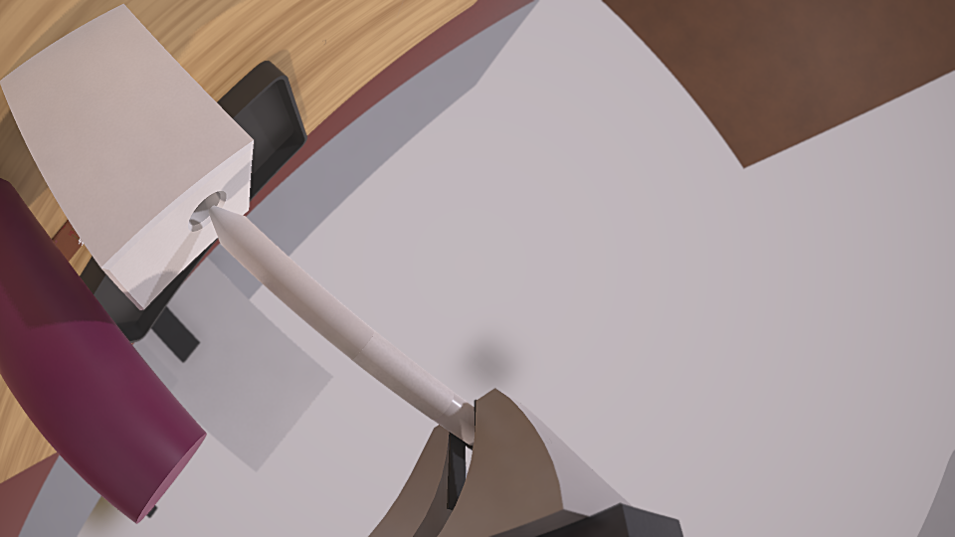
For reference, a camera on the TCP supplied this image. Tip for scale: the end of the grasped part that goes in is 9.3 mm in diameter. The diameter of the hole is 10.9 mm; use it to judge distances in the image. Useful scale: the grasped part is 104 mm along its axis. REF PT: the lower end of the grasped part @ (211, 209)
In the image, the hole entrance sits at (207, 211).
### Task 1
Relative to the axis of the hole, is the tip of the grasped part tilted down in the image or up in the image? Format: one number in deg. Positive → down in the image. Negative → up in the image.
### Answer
+2

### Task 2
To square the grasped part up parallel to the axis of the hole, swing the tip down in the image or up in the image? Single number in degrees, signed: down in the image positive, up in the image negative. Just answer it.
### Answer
-2

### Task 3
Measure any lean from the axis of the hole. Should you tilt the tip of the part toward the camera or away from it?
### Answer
away
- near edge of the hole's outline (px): (201, 204)
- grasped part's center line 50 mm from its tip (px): (358, 341)
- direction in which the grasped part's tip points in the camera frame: [-0.73, -0.65, -0.20]

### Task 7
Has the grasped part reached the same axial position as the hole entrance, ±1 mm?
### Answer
yes
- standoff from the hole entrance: 0 mm
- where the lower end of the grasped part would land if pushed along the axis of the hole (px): (211, 208)
